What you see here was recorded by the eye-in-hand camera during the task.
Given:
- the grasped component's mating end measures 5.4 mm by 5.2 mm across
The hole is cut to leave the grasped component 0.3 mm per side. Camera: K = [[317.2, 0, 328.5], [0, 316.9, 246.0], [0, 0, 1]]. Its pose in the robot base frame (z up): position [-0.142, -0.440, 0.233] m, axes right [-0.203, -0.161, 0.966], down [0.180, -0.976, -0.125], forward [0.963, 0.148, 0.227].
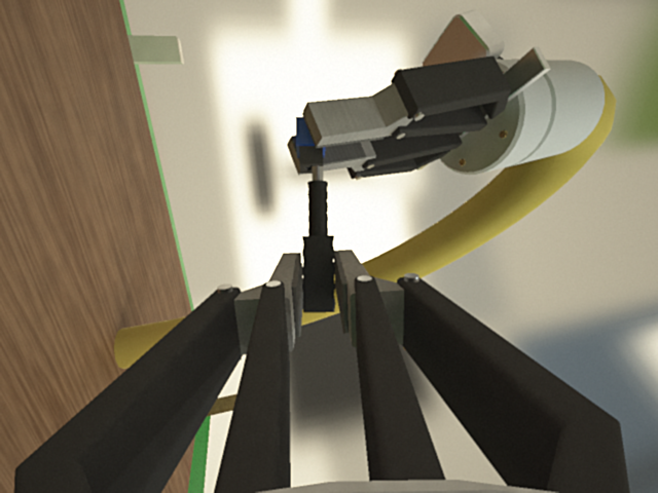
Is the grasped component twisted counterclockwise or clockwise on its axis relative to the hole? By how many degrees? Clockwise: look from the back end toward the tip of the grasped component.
Can't tell exactly from this view: probably between 34 degrees clockwise and 8 degrees counterclockwise. I'd look again from closer, or from another side.
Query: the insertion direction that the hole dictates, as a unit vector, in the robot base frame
[0.00, 0.99, 0.12]
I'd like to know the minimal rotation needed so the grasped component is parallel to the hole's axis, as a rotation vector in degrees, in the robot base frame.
[-1, 1, -5]
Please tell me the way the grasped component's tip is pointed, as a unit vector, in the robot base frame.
[-0.08, 0.99, 0.13]
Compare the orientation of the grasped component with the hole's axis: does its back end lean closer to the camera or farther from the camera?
farther
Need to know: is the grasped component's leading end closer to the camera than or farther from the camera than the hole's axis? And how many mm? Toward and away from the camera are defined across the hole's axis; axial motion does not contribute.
closer, 7.9 mm
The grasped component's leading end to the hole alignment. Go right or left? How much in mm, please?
left, 3.0 mm
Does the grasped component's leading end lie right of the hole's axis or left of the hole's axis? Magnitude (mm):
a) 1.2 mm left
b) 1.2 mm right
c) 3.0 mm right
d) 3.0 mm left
c
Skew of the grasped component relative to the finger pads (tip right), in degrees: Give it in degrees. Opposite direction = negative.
3
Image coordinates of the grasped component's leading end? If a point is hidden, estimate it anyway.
(317, 167)
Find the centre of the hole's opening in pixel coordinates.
(311, 168)
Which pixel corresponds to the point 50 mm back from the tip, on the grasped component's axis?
(318, 272)
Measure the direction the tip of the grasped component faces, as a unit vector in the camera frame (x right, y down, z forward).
[-0.01, -0.99, 0.10]
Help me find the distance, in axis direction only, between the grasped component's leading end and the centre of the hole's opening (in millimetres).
2.7 mm
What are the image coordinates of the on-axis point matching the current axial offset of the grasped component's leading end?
(311, 173)
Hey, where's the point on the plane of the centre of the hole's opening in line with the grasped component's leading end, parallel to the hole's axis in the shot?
(317, 161)
